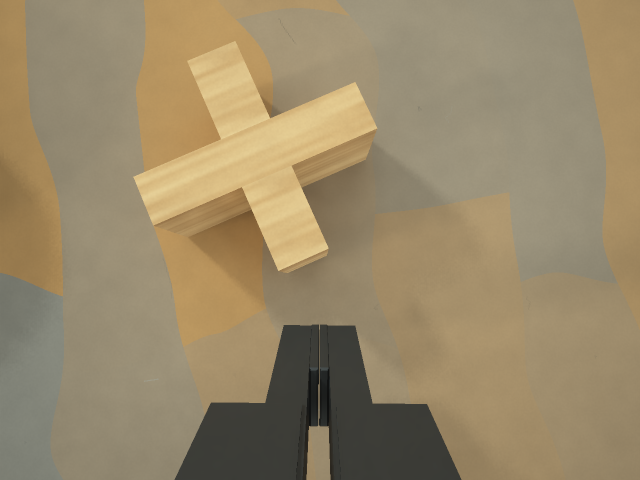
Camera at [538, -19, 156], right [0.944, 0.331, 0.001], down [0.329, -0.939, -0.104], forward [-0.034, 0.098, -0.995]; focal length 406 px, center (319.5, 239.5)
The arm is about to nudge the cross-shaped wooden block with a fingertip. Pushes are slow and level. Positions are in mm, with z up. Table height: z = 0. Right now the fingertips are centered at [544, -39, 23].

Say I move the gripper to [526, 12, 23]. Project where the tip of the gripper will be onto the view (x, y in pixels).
[317, 181]

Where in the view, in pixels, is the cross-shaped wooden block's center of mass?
[263, 167]

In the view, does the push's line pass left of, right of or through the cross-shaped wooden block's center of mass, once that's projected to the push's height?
Right of it

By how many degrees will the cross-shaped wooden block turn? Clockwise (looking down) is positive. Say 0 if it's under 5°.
-15

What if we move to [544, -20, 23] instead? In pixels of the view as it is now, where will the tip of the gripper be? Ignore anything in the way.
[338, 292]
